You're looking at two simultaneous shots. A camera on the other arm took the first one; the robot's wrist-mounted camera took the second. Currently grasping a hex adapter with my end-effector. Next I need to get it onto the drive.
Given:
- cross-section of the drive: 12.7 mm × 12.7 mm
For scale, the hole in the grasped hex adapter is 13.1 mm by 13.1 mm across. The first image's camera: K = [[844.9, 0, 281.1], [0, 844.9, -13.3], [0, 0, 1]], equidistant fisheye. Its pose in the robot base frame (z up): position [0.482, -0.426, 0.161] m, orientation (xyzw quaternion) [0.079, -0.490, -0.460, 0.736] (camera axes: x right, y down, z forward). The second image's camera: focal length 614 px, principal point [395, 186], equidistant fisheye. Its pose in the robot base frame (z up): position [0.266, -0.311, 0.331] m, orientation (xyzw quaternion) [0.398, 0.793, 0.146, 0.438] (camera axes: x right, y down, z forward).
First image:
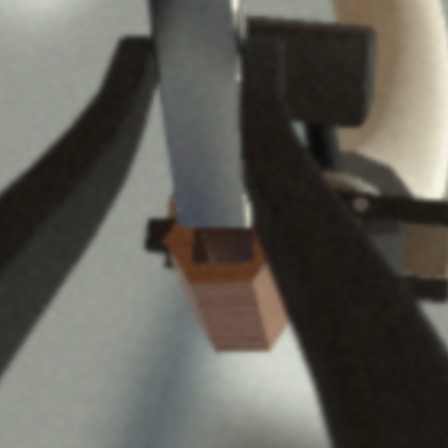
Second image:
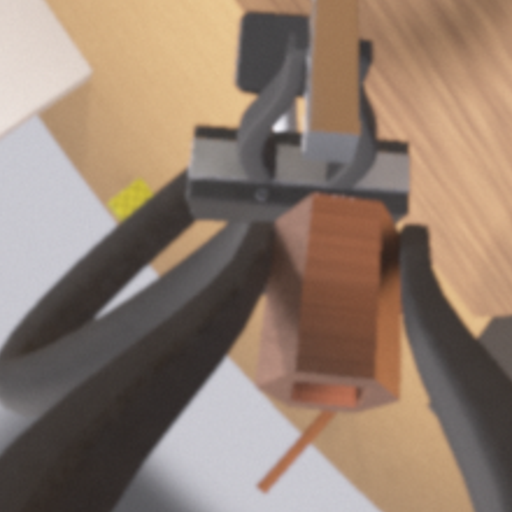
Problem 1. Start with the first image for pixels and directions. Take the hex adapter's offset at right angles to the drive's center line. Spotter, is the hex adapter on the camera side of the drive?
No
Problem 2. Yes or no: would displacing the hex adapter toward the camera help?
Yes
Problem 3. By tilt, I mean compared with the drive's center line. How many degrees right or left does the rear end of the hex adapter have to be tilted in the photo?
5° left.
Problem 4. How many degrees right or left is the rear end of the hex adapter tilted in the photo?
5° right.
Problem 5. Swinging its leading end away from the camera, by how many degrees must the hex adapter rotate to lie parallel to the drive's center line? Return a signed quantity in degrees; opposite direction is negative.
4
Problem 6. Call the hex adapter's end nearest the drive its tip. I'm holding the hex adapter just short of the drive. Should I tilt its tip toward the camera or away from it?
Away from the camera.
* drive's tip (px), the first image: [216, 199]
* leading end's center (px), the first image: [223, 237]
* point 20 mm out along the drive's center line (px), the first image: [223, 263]
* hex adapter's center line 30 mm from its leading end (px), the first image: [241, 301]
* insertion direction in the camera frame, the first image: [-0.01, -0.81, -0.59]
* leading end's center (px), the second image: [340, 227]
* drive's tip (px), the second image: [329, 147]
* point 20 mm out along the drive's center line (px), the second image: [329, 220]
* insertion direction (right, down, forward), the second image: [-0.04, -0.86, 0.50]
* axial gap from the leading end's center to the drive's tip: 27.8 mm
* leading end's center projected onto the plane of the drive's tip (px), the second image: [340, 118]
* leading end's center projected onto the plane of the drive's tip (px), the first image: [214, 149]
